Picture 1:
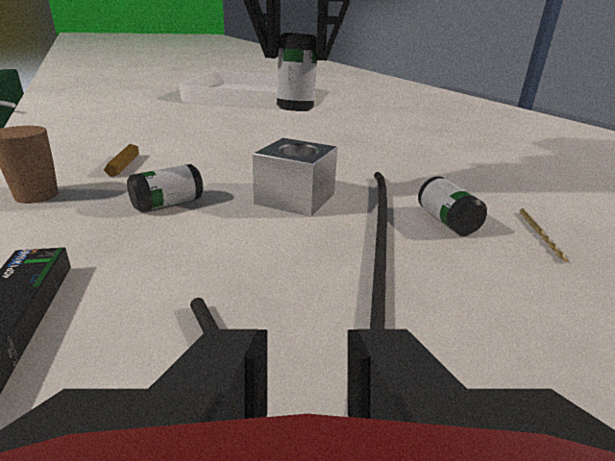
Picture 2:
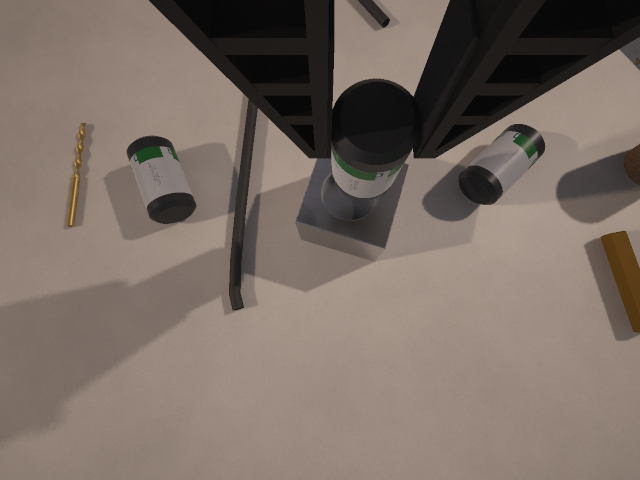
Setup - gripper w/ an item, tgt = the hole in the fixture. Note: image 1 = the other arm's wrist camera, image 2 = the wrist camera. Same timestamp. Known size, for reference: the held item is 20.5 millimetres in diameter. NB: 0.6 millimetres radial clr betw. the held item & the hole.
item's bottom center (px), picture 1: (295, 109)
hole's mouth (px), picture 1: (298, 149)
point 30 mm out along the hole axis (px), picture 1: (300, 94)
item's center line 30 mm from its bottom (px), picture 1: (298, 49)
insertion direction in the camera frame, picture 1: [-0.04, 0.88, 0.47]
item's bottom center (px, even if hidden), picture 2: (363, 171)
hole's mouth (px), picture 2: (350, 192)
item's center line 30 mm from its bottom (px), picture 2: (373, 131)
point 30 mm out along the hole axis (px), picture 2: (356, 157)
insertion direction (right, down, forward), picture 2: [0.01, 0.21, 0.98]
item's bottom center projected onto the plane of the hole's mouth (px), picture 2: (357, 195)
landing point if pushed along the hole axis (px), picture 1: (294, 148)

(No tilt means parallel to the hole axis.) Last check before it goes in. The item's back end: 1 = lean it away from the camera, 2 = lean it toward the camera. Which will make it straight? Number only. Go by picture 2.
1

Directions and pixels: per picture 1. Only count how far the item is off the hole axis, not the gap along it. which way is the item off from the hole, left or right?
left

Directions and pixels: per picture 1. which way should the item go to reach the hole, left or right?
right
